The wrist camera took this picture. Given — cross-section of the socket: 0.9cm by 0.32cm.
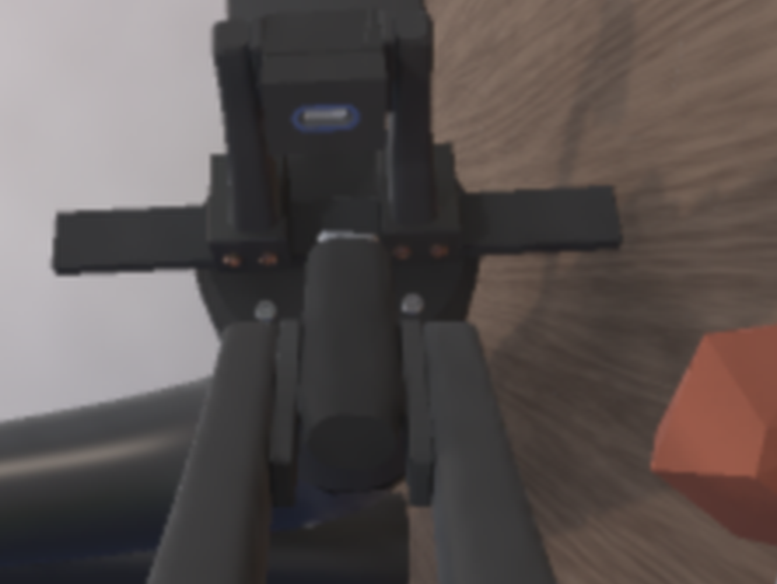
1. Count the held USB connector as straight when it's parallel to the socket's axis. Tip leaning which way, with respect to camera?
Away from the camera.

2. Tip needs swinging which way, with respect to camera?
Toward the camera.

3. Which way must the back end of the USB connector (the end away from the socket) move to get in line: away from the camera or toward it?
Away from the camera

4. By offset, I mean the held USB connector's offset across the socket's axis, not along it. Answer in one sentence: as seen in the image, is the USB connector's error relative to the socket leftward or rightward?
Its error is rightward.

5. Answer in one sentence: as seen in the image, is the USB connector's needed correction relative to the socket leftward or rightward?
Its needed correction is leftward.

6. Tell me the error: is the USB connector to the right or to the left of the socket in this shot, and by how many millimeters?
To the right, 2.7 millimeters
